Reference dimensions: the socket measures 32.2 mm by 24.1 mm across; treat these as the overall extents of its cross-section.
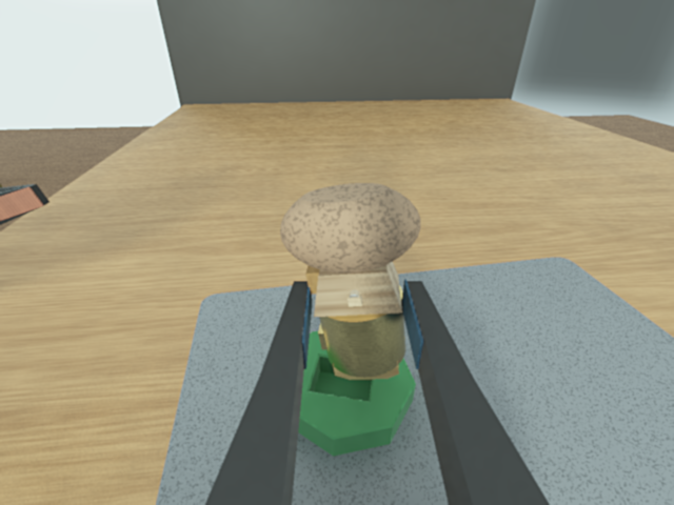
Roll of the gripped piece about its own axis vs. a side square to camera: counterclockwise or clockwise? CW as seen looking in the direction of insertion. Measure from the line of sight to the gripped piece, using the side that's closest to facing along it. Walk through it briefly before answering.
Across its tip, its midline runs from (350, 368) to (387, 367)
Square to the camera, that would run from (350, 370) to (386, 365)
So it's rolled about 7° clockwise
So: clockwise
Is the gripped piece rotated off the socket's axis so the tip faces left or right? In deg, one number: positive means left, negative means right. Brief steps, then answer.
Tip at (368, 368)
50 mm back along its center line: (358, 293)
If it were straight, that would be at (374, 295)
The difference has a component of 15.9 px left
At about 2.19 px/mm, that's 15.9 / 2.19 = 7.3 mm
Its tail end leans asin(7.3 / 50) = 8° that way, so its tip points right
So: -8
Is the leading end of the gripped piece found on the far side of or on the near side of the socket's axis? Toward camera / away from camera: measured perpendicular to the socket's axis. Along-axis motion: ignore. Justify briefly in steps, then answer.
Tip at (368, 368), socket at (342, 376)
Gap along the axis ≈ 10.6 mm
Pushed straight in, it lands at (367, 380)
Its miss has a component of 3.0 px to the near side
Scale that way ≈ 1.52 px/mm
Offset = 3.0 / 1.52 = 2.0 mm
So: near side
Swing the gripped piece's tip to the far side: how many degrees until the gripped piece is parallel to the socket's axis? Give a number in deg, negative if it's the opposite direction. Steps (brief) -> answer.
If it were straight, the gripped piece would be seen about 39° from end-on
It's seen about 41° from end-on
Its tail end leans 41 - 39 = 2° to the far side, so its tip points to the near side
So: 2
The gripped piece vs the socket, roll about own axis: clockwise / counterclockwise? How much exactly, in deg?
counterclockwise, 6 deg
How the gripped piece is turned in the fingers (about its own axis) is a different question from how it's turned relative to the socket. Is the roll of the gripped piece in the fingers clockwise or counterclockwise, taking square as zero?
clockwise
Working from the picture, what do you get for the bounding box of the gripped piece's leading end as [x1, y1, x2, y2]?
[350, 357, 387, 379]
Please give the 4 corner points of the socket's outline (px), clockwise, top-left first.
(319, 355), (373, 363), (369, 400), (309, 390)
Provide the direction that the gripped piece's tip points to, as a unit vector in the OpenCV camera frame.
[0.14, 0.85, 0.50]
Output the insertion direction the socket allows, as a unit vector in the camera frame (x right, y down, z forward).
[0.00, 0.84, 0.54]
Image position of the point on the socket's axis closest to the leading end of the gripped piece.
(342, 363)
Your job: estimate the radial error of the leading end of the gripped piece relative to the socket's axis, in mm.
14.1 mm
